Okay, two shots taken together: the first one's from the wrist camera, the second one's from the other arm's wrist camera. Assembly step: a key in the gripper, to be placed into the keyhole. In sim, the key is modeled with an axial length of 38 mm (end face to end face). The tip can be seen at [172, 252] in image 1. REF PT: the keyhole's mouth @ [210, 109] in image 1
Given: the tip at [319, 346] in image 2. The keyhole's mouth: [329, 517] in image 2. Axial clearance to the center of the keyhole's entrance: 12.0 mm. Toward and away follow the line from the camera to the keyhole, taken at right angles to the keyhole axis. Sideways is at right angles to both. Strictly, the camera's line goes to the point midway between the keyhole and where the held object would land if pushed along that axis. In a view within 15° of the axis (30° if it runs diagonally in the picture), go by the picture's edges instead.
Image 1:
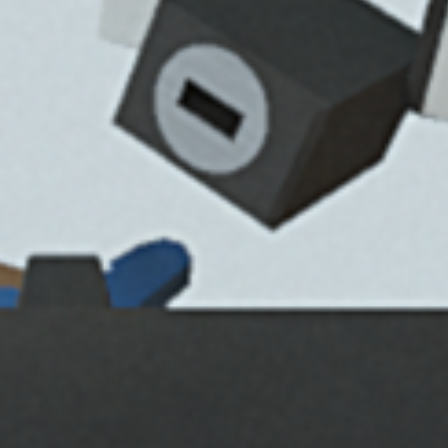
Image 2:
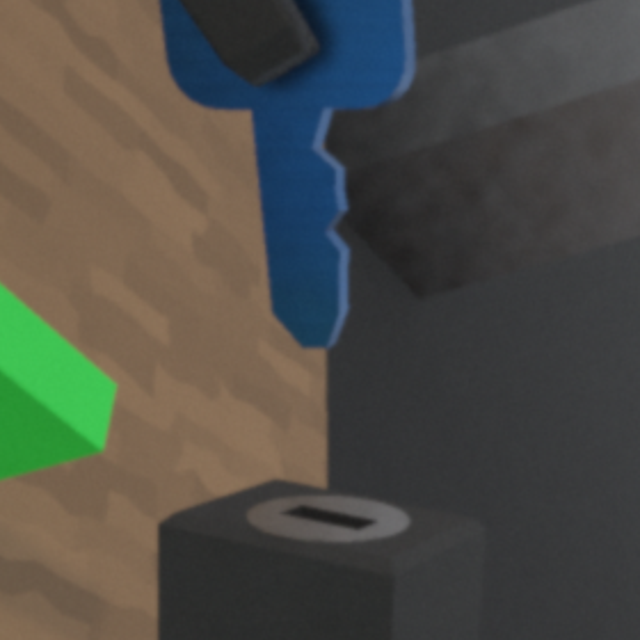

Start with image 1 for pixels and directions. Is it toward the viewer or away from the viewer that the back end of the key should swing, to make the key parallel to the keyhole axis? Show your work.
If it were straight, the key would be seen about 37° from end-on
It's seen about 32° from end-on
Its back end leans 37 - 32 = 5° toward the viewer, so its tip points away from the viewer
=> Away

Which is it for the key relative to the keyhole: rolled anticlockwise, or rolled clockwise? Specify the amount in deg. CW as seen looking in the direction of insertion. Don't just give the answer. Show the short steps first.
Across its tip, its midline runs from [163, 250] to [182, 255]
Matched to the keyhole, that would run from [163, 247] to [181, 258]
So it's rolled about 17° anticlockwise
=> Anticlockwise, 17°

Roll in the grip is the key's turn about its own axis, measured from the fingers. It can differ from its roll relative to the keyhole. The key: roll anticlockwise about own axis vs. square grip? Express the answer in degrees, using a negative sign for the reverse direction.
-5
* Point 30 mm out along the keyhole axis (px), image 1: [33, 197]
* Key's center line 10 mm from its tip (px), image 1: [127, 289]
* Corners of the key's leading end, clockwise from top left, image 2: [302, 349], [312, 344], [335, 343], [326, 348]
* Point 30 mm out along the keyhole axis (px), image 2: [343, 129]
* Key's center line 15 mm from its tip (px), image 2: [302, 163]
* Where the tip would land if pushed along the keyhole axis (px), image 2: [314, 482]
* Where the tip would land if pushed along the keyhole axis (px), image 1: [234, 215]
